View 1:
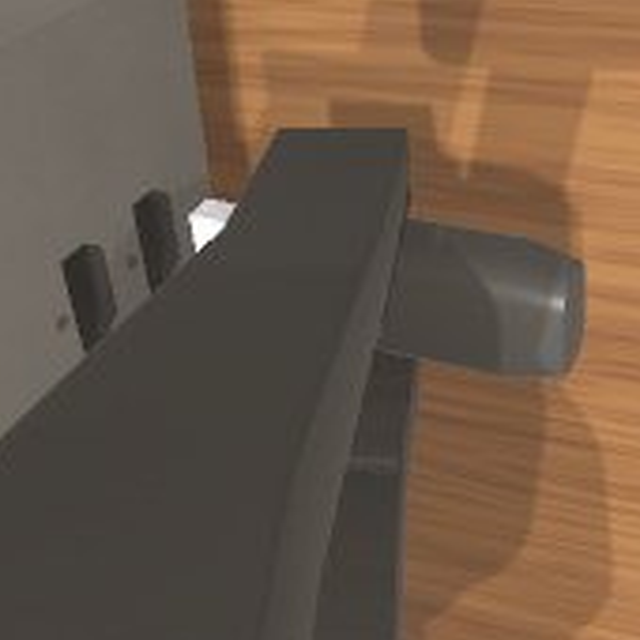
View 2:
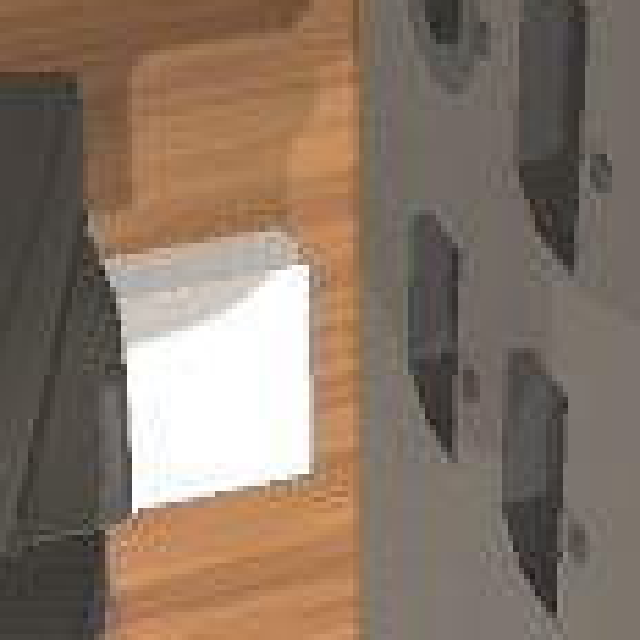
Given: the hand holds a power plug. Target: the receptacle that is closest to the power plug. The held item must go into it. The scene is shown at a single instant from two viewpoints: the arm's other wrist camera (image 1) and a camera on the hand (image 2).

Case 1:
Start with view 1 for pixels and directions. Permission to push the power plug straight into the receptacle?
Not yet. Shift the power plug 1 mm down in the image and 1 mm closer to the camera. Then guide it straight in.
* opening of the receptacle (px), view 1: (158, 238)
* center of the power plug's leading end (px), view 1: (211, 246)
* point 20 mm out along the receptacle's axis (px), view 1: (274, 266)
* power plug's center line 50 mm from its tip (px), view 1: (550, 314)
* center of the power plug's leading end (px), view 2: (292, 337)
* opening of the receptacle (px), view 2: (432, 324)
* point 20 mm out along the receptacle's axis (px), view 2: (116, 383)
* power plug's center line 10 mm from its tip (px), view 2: (133, 368)
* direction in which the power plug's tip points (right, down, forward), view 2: [0.95, -0.15, 0.28]
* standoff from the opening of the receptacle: 9 mm
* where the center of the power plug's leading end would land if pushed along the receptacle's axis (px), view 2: (425, 313)
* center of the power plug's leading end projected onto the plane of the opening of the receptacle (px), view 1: (163, 234)
